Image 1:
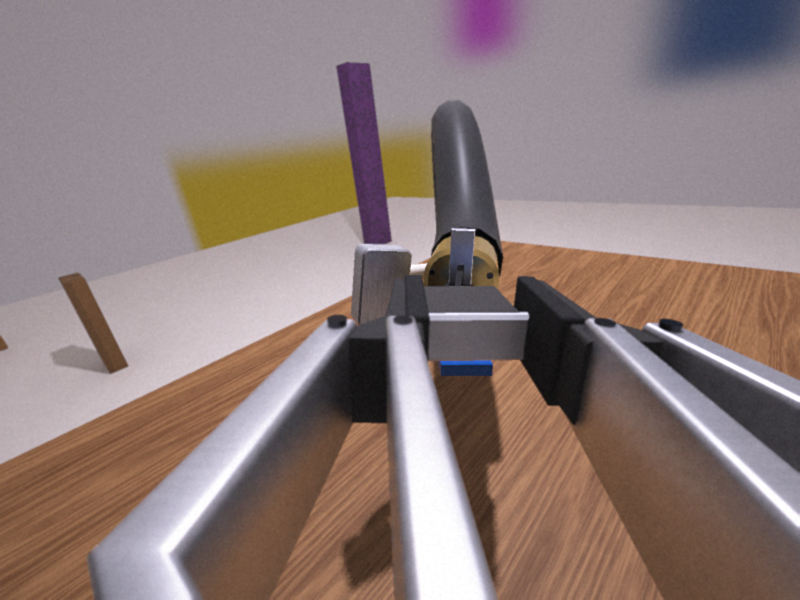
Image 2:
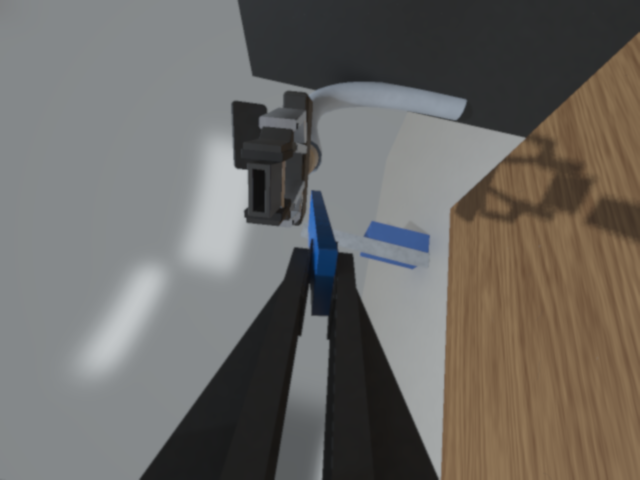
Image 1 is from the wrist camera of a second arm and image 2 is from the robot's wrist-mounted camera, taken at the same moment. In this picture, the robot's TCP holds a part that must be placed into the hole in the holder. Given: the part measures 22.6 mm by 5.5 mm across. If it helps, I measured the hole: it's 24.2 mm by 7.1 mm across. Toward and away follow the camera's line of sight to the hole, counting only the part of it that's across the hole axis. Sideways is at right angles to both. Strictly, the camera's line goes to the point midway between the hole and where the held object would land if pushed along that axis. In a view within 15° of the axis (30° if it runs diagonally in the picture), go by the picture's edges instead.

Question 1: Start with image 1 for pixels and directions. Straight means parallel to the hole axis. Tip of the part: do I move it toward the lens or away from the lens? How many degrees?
Away from the lens, 7°

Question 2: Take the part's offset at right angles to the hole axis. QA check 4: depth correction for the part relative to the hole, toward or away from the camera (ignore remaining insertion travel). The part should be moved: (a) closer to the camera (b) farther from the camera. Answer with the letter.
a
